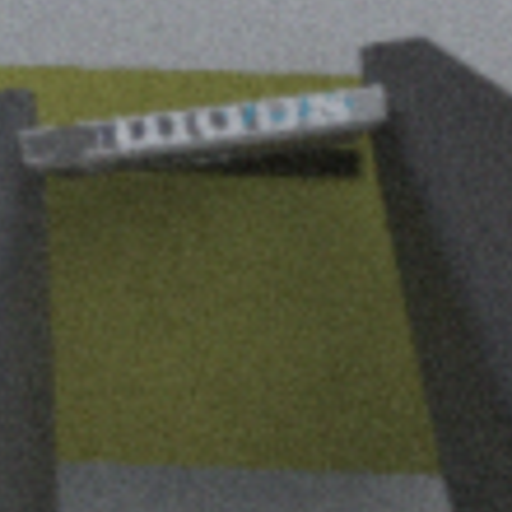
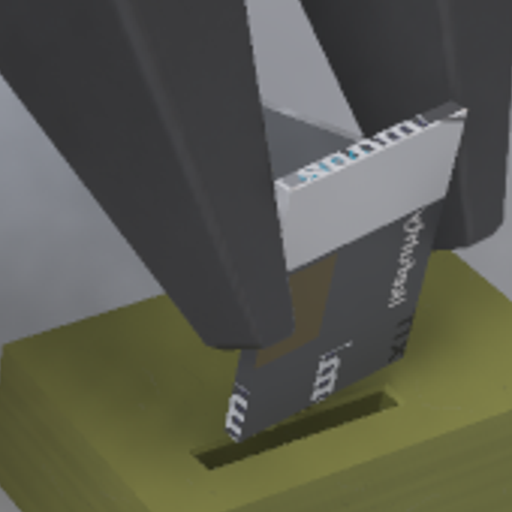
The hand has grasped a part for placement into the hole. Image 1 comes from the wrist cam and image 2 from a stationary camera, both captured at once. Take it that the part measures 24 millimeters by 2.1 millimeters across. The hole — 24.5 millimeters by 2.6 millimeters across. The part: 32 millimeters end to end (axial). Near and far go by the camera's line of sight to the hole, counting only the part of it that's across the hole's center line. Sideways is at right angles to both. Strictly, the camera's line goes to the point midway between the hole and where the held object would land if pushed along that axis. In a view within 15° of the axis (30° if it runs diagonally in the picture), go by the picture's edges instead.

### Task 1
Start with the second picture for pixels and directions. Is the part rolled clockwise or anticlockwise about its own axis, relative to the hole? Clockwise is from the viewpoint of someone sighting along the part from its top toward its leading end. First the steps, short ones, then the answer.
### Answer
Across its leading end, its midline runs from (307, 389) to (322, 400)
Matched to the hole, that would run from (309, 389) to (321, 401)
So it's rolled about 9° anticlockwise
So: Anticlockwise
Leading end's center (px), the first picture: (205, 149)
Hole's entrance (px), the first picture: (214, 159)
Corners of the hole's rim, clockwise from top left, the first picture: (68, 139), (361, 148), (361, 179), (67, 170)
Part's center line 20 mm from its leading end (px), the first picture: (204, 135)
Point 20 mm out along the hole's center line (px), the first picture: (213, 147)
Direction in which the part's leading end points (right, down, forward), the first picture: [0.04, 0.15, 0.99]
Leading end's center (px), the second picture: (315, 395)
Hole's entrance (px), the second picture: (298, 426)
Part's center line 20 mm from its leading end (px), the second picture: (350, 243)
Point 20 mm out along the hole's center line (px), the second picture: (332, 278)
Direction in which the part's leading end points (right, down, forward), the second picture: [0.01, 0.76, 0.65]
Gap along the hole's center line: 4.6 mm
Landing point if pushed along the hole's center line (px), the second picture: (307, 427)
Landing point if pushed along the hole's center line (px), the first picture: (206, 152)
